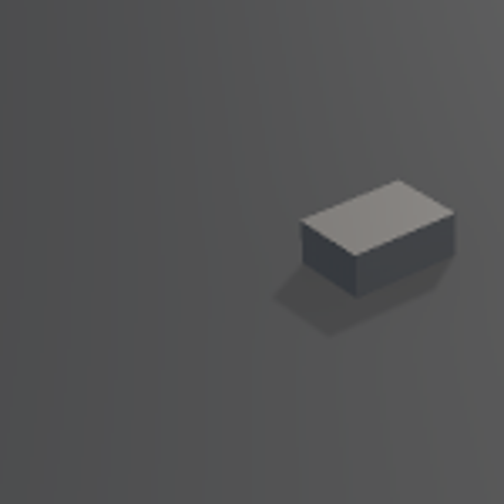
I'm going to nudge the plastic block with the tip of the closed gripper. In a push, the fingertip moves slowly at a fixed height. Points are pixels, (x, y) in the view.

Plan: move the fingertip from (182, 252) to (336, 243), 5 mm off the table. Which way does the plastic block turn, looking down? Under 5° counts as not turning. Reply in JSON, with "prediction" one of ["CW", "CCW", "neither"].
{"prediction": "neither"}
